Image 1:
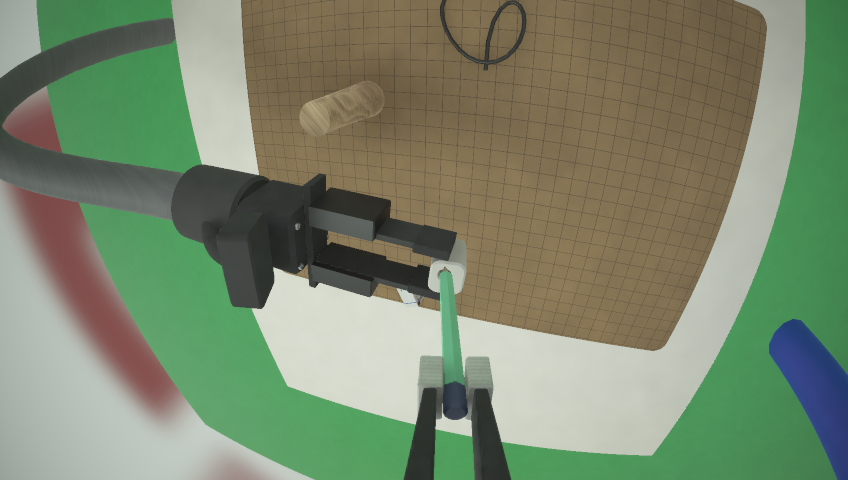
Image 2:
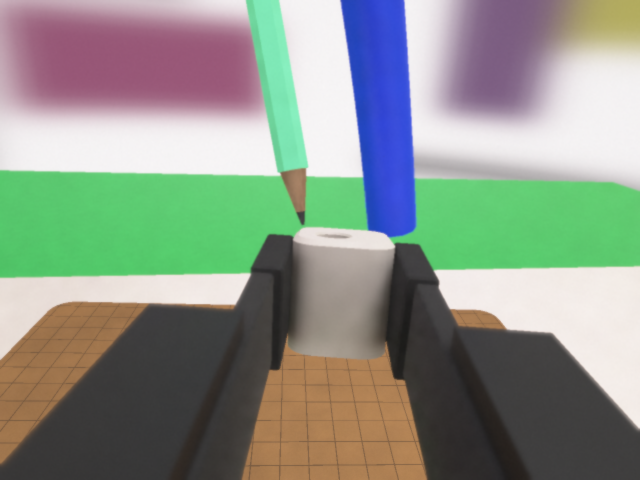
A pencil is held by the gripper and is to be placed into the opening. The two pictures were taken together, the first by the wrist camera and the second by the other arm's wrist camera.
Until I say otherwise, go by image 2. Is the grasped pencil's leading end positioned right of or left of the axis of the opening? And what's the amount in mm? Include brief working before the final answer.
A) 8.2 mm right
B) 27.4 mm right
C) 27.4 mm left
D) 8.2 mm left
Leading end at (303, 225), opening at (333, 234)
Gap along the axis ≈ 2.3 mm
Pushed straight in, it lands at (302, 233)
Its miss has a component of 30.6 px left
Scale that way ≈ 3.75 px/mm
Offset = 30.6 / 3.75 = 8.2 mm
So: D
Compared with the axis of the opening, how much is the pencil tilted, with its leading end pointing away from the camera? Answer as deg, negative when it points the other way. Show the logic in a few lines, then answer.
If it were straight, the pencil would be seen about 82° from end-on
It's seen about 86° from end-on
Its rear end leans 86 - 82 = 4° farther from the camera, so its leading end points closer to the camera
So: -4
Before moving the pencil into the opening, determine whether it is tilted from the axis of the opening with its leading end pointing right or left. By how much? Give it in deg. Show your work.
Leading end at (303, 225)
50 mm back along its center line: (267, 30)
If it were straight, that would be at (314, 22)
The difference has a component of 47.5 px left
At about 4.03 px/mm, that's 47.5 / 4.03 = 11.8 mm
Its rear end leans asin(11.8 / 50) = 14° that way, so its leading end points right
So: Right, 14°
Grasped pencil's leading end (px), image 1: (444, 267)
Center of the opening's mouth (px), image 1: (444, 275)
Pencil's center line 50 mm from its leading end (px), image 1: (447, 305)
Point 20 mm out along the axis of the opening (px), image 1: (442, 295)
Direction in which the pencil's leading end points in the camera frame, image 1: [0.02, -0.32, 0.95]
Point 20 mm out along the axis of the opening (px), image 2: (338, 159)
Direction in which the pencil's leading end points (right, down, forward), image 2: [0.17, 0.98, 0.11]
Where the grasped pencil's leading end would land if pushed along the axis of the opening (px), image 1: (445, 265)
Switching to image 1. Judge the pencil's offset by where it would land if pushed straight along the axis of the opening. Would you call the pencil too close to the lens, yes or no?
Yes
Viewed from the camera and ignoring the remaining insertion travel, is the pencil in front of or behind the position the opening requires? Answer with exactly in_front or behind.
in_front
